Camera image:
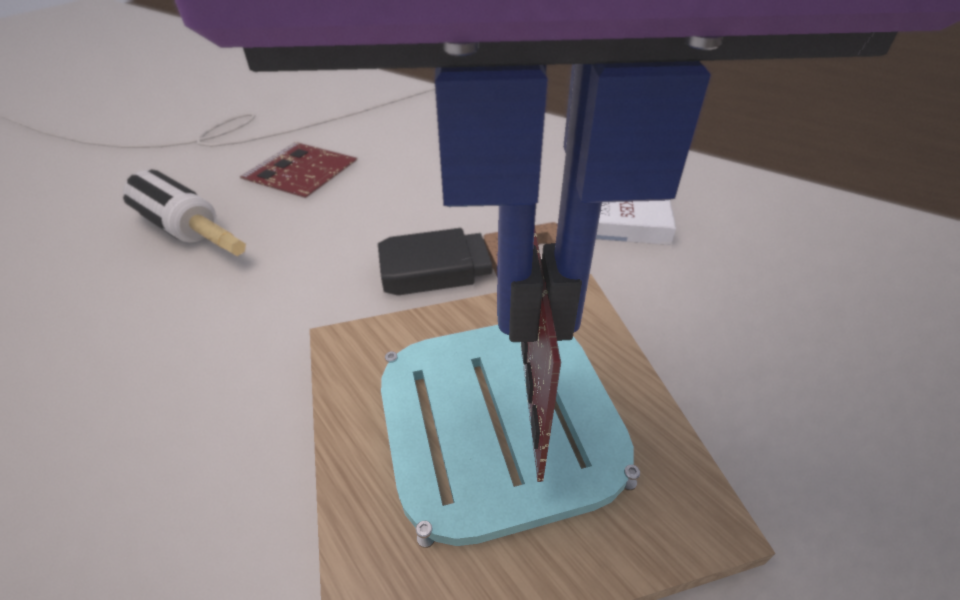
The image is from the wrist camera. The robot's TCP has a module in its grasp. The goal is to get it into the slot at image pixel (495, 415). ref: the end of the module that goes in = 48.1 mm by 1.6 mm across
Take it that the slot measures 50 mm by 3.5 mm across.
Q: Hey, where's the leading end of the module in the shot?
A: (530, 406)
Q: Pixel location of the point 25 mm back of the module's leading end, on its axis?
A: (535, 351)
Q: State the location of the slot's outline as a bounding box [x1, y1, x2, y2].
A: [470, 357, 525, 487]
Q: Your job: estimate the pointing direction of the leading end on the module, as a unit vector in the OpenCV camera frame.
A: [0.01, 0.73, 0.69]
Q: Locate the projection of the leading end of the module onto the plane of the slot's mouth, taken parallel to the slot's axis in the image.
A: (528, 430)
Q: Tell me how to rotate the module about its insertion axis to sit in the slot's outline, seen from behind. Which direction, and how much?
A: Counterclockwise, 13.1 degrees
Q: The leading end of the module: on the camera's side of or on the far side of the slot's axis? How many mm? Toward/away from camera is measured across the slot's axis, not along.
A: Camera's side, 4.9 mm
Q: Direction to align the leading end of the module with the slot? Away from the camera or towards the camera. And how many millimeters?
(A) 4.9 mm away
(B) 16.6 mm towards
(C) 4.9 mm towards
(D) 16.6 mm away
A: A
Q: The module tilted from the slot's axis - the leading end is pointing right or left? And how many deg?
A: Left, 0.1°
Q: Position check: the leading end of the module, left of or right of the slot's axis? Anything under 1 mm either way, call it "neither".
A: Right
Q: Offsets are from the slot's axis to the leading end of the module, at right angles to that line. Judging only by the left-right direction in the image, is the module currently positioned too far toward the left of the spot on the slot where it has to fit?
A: No
